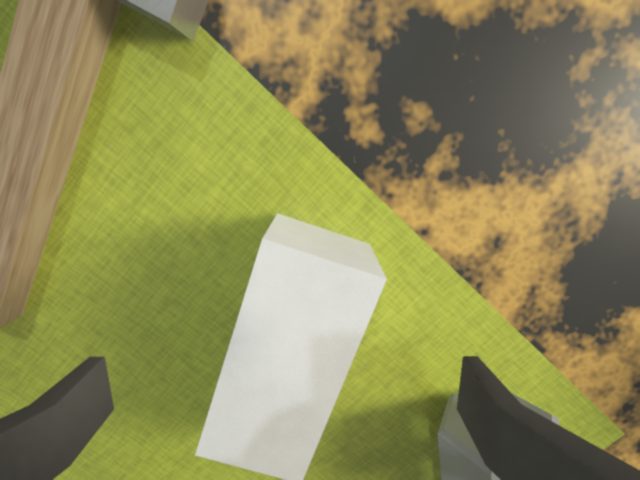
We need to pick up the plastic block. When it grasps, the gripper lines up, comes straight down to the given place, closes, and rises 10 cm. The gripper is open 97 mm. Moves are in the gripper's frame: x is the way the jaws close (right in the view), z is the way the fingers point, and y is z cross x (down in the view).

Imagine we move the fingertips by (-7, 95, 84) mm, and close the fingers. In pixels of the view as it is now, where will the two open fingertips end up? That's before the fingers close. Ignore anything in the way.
(205, 432) and (375, 432)

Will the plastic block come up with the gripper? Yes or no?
No

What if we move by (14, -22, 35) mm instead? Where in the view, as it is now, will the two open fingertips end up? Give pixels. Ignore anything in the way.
(195, 267) and (469, 267)

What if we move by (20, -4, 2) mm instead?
(182, 367) and (528, 367)
